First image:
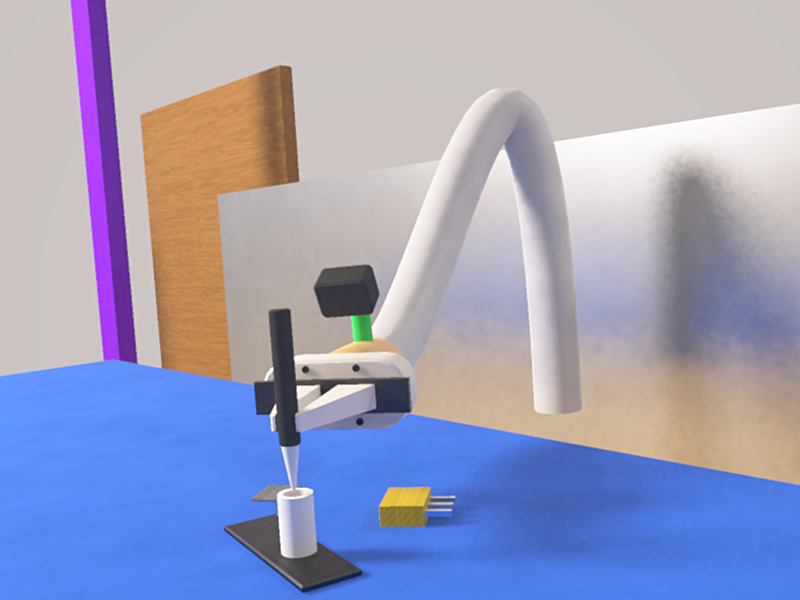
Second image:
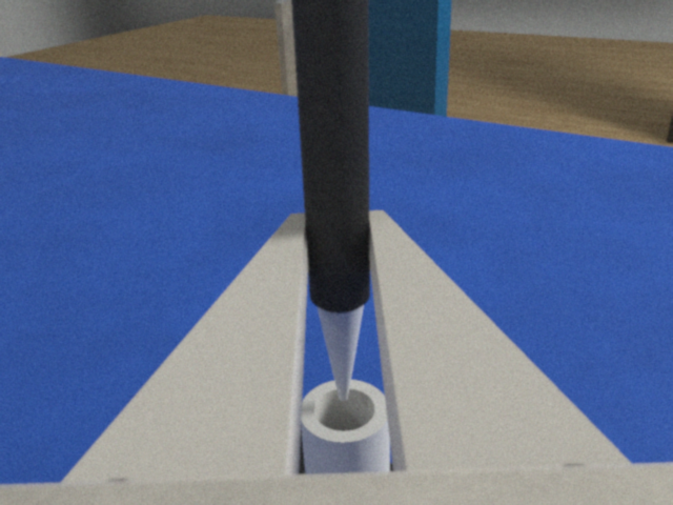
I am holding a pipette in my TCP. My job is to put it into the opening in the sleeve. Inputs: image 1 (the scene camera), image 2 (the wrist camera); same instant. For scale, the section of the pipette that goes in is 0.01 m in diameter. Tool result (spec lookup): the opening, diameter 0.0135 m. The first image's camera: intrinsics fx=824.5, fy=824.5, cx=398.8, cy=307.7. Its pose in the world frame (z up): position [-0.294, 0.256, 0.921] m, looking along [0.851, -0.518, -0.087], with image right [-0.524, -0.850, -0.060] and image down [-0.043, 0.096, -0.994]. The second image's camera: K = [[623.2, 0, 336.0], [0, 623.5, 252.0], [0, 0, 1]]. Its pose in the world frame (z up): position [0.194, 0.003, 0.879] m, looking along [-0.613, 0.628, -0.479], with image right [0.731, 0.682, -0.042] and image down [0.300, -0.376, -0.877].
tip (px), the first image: [293, 491]
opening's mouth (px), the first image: [295, 493]
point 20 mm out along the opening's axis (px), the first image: [292, 458]
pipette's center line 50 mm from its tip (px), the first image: [286, 402]
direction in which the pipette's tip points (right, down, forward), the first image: [0.07, 0.99, 0.08]
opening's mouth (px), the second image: [344, 408]
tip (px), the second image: [343, 397]
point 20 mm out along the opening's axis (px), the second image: [341, 335]
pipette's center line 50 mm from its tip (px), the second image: [336, 190]
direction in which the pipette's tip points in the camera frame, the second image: [0.03, 0.87, 0.48]
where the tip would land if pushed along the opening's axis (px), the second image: [343, 403]
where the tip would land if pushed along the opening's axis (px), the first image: [294, 494]

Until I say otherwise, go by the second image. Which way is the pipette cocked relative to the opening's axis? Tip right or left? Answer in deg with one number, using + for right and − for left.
-1

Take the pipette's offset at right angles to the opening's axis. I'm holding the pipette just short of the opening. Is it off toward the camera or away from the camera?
It's off away from the camera.
